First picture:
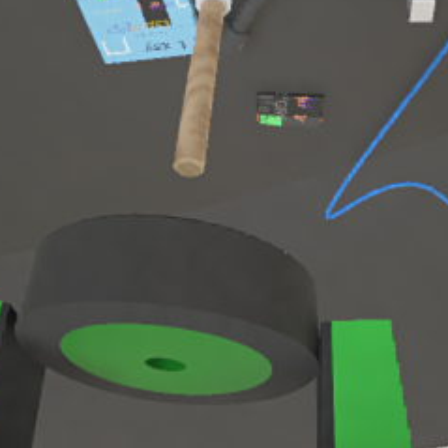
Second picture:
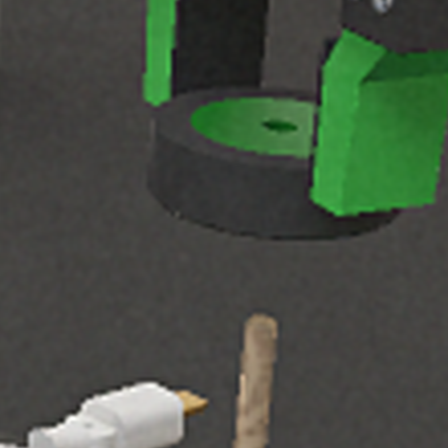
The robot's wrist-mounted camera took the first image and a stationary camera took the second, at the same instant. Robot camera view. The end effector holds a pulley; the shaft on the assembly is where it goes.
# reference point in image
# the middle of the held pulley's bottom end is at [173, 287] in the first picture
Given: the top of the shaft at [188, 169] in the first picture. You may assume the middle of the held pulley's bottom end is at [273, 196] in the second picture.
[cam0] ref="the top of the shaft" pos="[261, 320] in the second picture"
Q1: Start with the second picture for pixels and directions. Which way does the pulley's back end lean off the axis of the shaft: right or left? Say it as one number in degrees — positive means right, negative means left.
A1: 0
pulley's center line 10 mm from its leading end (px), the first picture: [167, 343]
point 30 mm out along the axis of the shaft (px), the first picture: [170, 316]
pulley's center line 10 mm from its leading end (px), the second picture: [278, 145]
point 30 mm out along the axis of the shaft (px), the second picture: [276, 169]
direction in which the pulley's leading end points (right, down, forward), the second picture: [-0.04, 0.95, 0.32]
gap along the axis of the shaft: 2.5 cm
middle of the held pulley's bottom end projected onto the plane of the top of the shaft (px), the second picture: [261, 320]
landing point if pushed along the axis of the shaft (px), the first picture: [188, 169]
